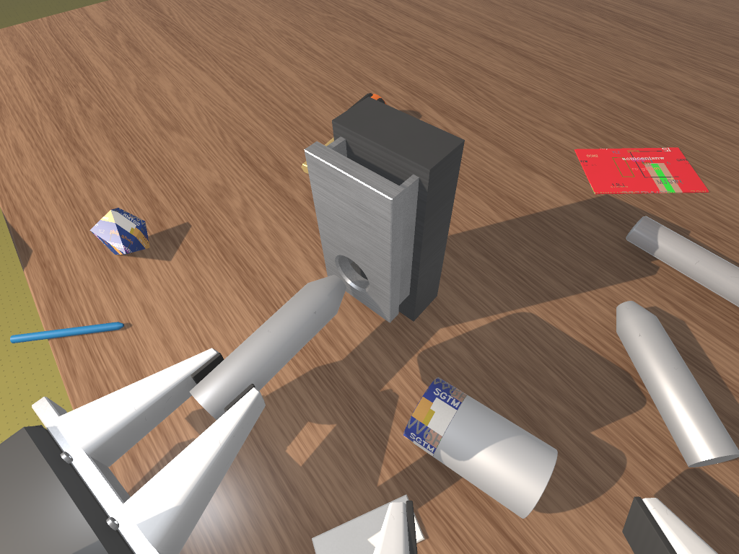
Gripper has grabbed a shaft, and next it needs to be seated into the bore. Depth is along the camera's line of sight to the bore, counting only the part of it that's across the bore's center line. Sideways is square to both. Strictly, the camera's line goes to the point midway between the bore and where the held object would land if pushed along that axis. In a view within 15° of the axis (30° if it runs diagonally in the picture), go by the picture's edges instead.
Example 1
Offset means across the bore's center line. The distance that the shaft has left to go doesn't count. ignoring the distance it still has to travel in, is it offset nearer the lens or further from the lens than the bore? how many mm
further from the lens, 4.1 mm
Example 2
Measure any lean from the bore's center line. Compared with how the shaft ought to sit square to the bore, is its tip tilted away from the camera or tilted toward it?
Toward it
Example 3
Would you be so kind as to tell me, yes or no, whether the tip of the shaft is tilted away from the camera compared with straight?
No
